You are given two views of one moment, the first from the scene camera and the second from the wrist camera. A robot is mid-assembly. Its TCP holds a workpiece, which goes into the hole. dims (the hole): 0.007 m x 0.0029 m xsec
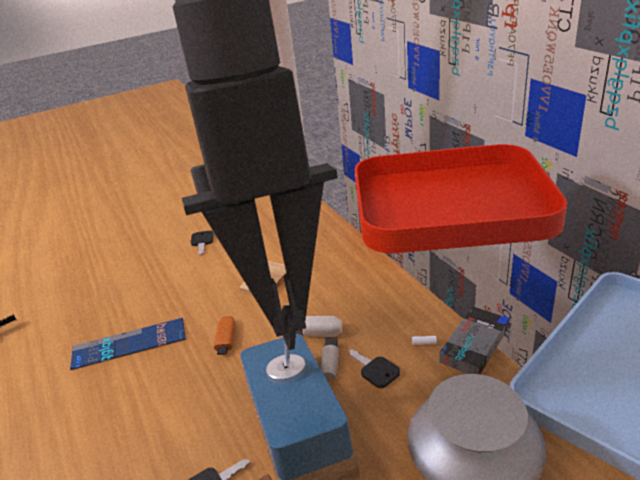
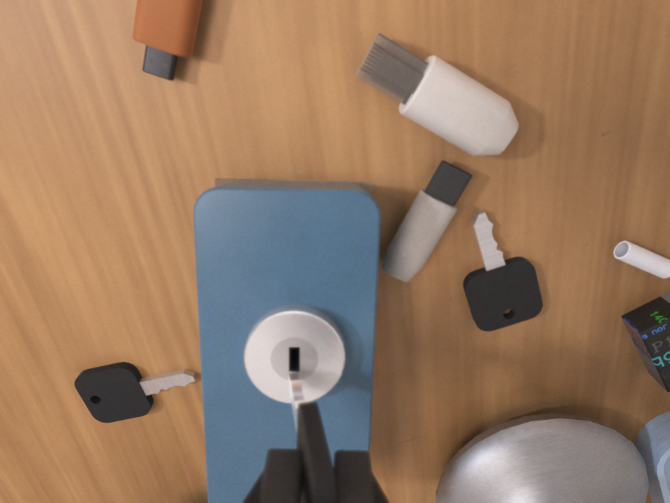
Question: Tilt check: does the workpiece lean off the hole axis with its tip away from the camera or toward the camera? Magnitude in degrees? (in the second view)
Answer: Toward, 7.6°

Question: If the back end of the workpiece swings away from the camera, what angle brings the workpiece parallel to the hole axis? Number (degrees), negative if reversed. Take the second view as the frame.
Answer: -7.6

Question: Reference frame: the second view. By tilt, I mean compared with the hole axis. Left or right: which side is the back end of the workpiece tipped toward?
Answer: Right

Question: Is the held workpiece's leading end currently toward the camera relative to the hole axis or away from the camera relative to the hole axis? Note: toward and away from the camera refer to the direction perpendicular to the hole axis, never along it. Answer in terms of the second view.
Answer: Away

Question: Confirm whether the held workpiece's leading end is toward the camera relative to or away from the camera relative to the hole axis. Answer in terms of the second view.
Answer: Away
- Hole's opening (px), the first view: [285, 365]
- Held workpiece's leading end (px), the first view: [286, 365]
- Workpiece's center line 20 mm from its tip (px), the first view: [287, 341]
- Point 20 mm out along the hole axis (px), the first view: [280, 340]
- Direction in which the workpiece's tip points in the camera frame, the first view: [-0.08, 0.88, 0.47]
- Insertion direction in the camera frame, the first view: [0.16, 0.91, 0.39]
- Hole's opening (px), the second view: [294, 359]
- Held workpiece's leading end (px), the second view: [293, 376]
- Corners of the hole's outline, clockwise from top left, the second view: [288, 347], [299, 347], [299, 371], [288, 371]
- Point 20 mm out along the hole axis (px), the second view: [287, 401]
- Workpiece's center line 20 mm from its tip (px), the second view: [304, 433]
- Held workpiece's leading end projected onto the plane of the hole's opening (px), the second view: [294, 371]
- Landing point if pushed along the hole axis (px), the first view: [286, 368]
